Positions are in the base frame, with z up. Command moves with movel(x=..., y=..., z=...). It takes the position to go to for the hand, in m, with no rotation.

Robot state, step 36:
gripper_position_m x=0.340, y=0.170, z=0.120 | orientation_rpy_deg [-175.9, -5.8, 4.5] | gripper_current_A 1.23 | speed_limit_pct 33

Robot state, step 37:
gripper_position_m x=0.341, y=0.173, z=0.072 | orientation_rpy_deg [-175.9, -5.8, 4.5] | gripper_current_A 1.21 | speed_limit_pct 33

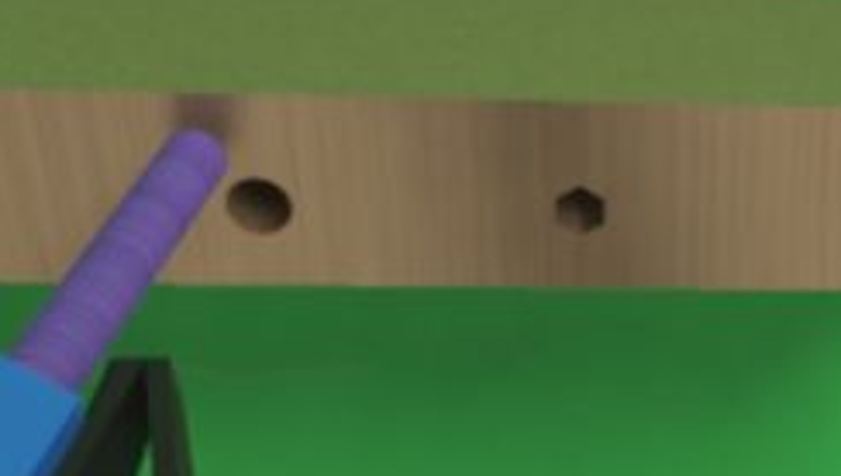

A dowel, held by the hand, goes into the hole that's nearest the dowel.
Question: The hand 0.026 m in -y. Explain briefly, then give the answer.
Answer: Now at x=0.341, y=0.173, z=0.072
Move by x=0.000, y=-0.026, z=0.000
x: 0.341 + 0.000 = 0.341
y: 0.173 - 0.026 = 0.147
z: 0.072 + 0.000 = 0.072
So: movel(x=0.341, y=0.147, z=0.072)

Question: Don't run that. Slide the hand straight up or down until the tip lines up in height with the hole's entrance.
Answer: movel(x=0.341, y=0.173, z=0.070)

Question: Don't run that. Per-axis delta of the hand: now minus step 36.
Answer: x=0.001, y=0.003, z=-0.048

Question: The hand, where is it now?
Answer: x=0.341, y=0.173, z=0.072
